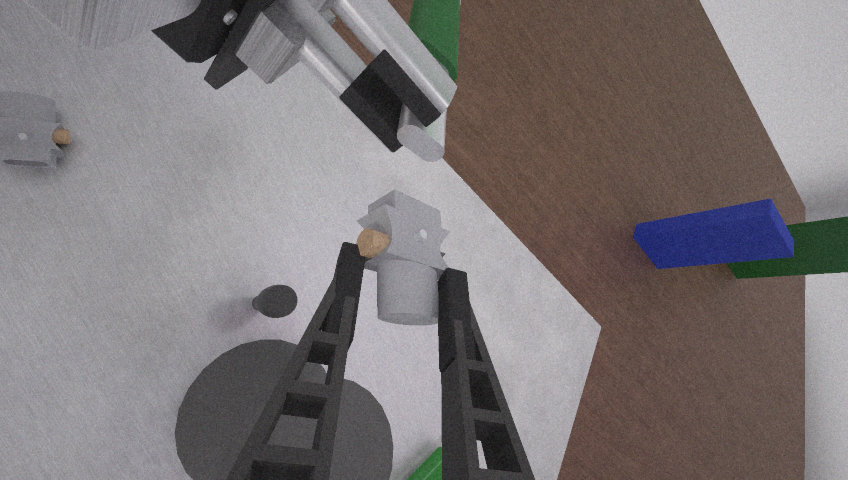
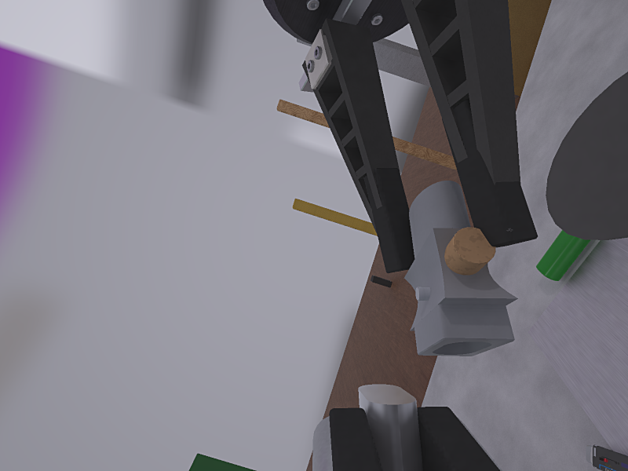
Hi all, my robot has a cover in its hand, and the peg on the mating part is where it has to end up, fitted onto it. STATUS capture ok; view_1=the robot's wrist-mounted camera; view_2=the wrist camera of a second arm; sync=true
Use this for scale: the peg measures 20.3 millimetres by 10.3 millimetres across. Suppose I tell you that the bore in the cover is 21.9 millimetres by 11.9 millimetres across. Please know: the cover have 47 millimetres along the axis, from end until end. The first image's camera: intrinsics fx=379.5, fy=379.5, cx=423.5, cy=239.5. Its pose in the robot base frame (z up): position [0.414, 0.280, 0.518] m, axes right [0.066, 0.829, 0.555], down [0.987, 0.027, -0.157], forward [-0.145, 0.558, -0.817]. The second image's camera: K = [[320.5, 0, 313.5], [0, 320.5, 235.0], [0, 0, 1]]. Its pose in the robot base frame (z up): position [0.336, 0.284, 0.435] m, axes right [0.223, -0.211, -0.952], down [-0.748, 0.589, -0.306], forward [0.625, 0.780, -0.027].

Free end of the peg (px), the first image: (420, 144)
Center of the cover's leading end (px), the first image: (404, 208)
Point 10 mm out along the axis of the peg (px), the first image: (418, 162)
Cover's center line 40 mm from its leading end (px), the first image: (409, 300)
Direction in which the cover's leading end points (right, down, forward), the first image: [-0.06, -0.91, 0.42]
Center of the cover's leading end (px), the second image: (460, 348)
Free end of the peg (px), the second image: (384, 393)
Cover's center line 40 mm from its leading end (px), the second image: (437, 224)
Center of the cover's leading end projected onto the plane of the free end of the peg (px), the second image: (463, 377)
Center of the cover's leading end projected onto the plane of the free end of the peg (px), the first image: (406, 195)

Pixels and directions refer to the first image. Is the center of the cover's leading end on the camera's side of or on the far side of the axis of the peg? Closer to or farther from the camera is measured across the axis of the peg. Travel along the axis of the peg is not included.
Far side

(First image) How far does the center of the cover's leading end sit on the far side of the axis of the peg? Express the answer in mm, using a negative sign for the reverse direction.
+29

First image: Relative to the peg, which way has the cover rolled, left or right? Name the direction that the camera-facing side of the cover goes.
Right

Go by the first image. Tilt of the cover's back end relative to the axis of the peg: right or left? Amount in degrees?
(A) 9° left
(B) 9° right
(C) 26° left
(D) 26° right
B

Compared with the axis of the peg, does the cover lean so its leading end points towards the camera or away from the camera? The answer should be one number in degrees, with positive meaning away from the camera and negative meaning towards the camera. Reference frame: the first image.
-11

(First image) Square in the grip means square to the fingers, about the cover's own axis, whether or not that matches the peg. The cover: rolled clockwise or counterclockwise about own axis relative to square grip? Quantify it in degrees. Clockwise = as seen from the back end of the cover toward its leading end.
Clockwise, 27°

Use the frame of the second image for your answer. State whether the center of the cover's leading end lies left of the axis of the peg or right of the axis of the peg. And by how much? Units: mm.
Right, 19 mm

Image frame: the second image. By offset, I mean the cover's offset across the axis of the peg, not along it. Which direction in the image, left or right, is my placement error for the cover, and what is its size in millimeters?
Right, 19 mm

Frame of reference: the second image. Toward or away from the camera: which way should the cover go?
Toward the camera

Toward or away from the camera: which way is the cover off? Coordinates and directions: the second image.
Away from the camera

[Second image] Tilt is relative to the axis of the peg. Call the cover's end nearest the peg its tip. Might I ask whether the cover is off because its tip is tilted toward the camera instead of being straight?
Yes

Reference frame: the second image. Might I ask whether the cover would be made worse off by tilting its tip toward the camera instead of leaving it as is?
Yes
